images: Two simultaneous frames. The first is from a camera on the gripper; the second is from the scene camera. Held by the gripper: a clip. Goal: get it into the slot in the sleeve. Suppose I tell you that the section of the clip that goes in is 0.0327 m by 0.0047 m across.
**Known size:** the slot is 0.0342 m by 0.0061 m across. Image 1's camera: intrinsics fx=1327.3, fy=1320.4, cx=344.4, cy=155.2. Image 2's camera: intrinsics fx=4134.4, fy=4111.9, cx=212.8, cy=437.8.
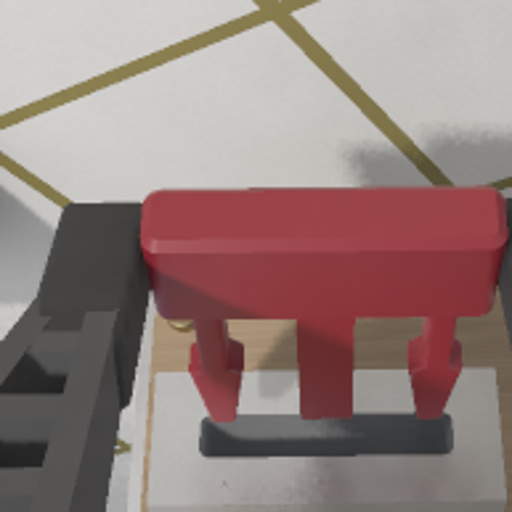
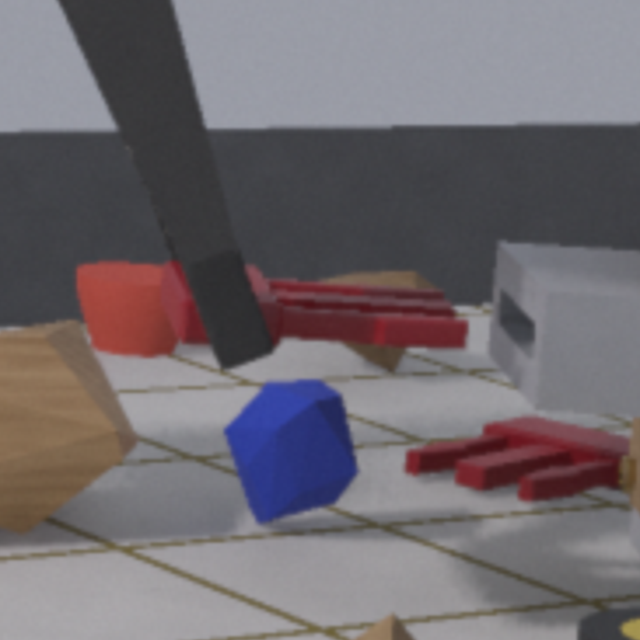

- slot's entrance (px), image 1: [326, 434]
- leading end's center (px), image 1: [326, 403]
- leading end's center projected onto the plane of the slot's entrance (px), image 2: [516, 323]
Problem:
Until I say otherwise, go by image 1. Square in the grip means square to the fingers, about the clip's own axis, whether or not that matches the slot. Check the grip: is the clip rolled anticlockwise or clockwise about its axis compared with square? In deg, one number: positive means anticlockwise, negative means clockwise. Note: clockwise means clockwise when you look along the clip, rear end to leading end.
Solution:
0.0
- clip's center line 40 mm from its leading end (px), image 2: [207, 304]
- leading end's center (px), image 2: [453, 319]
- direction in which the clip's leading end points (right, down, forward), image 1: [-0.01, 0.57, 0.82]
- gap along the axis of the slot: 10 mm
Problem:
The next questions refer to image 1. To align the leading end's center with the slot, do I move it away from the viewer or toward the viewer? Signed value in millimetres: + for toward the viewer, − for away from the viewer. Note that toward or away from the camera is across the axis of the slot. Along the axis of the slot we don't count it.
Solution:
0
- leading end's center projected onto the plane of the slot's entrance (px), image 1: [326, 434]
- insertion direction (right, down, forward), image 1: [-0.01, 0.57, 0.82]
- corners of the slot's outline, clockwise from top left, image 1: [200, 415], [451, 411], [454, 454], [198, 458]
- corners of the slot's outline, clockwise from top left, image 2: [500, 286], [536, 324], [532, 362], [497, 323]
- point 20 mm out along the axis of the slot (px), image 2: [393, 315]
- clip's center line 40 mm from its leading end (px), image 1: [324, 244]
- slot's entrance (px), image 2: [516, 323]
